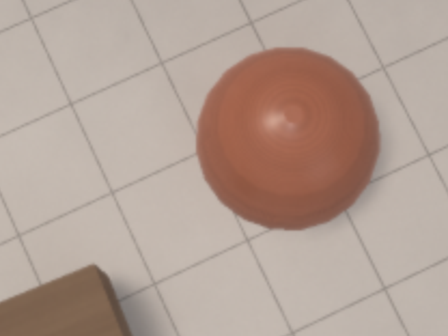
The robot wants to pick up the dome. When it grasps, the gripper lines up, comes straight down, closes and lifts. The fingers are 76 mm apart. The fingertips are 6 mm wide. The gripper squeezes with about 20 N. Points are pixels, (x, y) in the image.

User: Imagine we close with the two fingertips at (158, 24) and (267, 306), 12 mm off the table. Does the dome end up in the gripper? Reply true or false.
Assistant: false
